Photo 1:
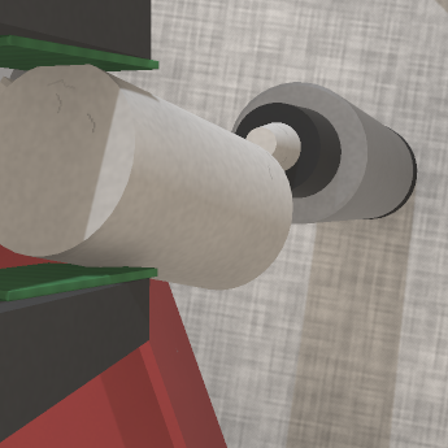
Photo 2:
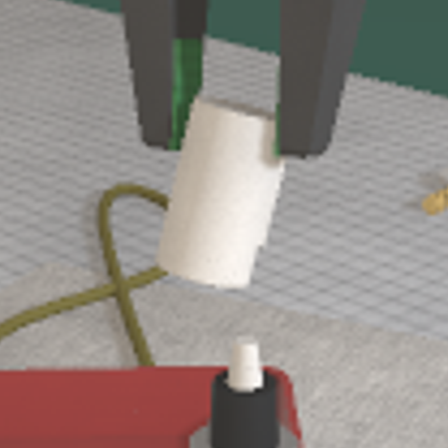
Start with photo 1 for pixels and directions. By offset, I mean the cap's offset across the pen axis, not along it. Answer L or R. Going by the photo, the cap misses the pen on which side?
L
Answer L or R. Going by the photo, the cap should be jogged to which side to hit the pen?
R
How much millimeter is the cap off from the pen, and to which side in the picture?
1 mm to the left
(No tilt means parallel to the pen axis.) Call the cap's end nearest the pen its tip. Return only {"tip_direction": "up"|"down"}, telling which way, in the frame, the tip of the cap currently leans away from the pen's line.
{"tip_direction": "down"}
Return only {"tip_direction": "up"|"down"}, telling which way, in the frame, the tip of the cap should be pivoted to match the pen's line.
{"tip_direction": "up"}
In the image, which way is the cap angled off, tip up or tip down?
Tip down
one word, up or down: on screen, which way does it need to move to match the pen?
up
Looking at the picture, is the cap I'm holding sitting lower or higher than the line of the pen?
lower
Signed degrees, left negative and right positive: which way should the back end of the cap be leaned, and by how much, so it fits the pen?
+14°
